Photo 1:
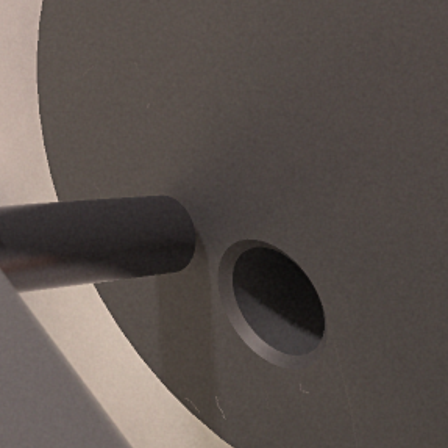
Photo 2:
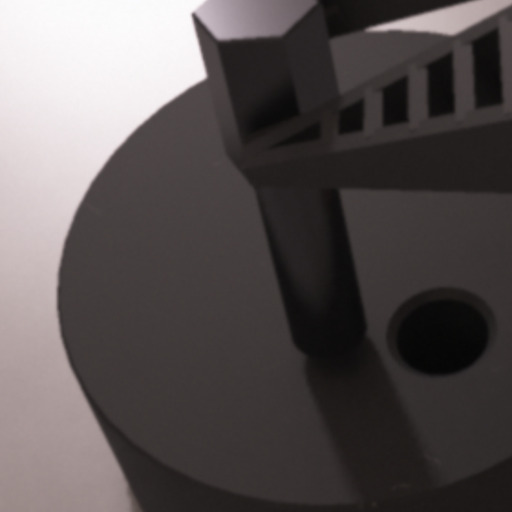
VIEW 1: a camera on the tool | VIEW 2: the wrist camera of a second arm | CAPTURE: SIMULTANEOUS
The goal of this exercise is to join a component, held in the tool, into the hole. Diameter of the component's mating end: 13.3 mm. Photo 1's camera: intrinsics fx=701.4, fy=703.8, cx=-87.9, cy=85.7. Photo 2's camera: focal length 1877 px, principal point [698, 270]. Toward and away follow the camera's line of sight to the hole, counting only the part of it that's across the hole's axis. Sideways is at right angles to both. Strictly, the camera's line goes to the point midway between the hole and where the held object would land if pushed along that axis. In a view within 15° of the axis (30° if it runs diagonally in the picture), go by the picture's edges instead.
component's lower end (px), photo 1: [165, 233]
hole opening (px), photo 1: [267, 303]
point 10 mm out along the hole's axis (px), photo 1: [218, 321]
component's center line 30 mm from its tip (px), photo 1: [23, 247]
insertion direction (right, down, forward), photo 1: [0.92, -0.16, 0.37]
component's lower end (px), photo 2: [329, 330]
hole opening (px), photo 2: [441, 332]
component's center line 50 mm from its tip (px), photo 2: [277, 103]
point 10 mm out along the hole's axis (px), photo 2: [435, 299]
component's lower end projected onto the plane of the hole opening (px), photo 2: [332, 340]
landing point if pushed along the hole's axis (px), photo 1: [179, 229]
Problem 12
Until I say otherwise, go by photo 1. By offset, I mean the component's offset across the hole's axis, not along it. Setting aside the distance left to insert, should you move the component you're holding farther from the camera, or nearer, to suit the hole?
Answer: Nearer
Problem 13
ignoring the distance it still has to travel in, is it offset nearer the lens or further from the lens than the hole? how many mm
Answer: further from the lens, 12 mm
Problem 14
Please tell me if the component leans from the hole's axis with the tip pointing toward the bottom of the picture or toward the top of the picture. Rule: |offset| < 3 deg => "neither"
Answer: down
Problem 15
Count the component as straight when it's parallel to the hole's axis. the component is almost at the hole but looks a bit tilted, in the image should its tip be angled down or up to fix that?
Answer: its tip should be angled up.
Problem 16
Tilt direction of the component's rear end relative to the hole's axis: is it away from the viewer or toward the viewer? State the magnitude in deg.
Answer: toward, 8 deg
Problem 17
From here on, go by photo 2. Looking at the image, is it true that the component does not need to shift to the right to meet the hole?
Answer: No
